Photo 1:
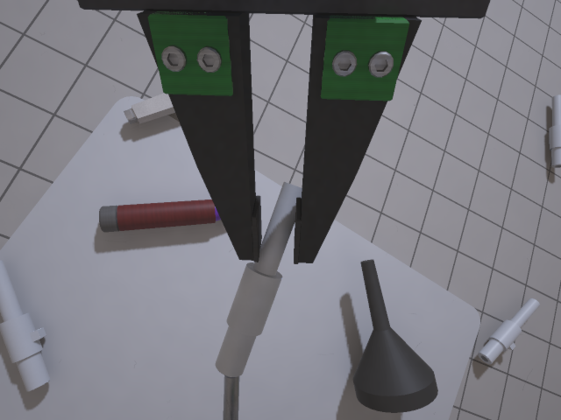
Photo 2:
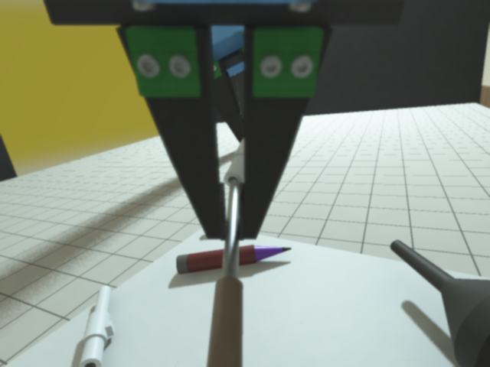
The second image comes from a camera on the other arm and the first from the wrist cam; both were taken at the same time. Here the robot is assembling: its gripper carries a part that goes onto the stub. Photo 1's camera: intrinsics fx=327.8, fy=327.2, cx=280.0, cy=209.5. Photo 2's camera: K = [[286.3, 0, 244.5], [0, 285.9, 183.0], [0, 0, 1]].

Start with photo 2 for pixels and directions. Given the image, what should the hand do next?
Swing the part's rear end 16° to the left and 8° further from the camera, pivoting on its leading end. Shift the part 1 mm to the right. Then slide it straight on.

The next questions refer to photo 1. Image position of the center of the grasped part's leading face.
[229, 367]

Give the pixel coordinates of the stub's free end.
[232, 373]

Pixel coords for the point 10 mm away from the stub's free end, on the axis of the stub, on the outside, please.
[232, 349]

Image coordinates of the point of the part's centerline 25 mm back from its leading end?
[250, 309]

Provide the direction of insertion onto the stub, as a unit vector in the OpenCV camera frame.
[-0.04, 1.00, 0.09]

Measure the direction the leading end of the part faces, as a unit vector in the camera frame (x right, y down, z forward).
[-0.34, 0.94, 0.08]

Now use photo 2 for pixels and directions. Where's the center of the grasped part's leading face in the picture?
[233, 181]

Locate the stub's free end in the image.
[235, 183]

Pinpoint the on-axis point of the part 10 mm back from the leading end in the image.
[238, 170]

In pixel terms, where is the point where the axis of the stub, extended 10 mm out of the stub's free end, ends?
[235, 174]

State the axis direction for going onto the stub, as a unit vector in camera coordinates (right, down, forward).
[0.00, 0.52, -0.85]

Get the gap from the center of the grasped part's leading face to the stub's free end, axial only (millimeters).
3

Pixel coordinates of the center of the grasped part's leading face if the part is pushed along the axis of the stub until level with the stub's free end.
[233, 183]

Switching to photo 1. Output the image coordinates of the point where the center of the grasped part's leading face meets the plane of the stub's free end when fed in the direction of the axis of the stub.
[229, 374]
